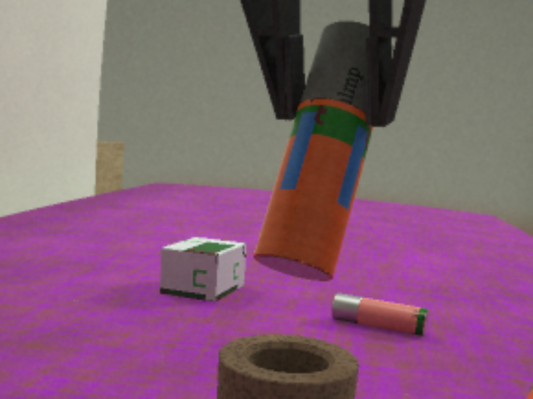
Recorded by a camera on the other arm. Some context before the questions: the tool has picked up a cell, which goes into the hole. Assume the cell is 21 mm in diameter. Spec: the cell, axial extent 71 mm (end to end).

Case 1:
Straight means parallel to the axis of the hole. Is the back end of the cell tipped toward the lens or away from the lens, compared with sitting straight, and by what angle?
Away from the lens, 23°
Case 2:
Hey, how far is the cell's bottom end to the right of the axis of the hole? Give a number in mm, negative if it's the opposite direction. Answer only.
-1.0
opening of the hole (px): (289, 356)
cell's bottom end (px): (292, 268)
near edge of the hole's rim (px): (288, 370)
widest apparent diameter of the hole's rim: 81 px
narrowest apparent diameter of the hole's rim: 27 px
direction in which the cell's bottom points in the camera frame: [-0.26, 0.96, -0.09]
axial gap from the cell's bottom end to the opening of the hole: 23.9 mm
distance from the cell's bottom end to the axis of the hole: 1.6 mm
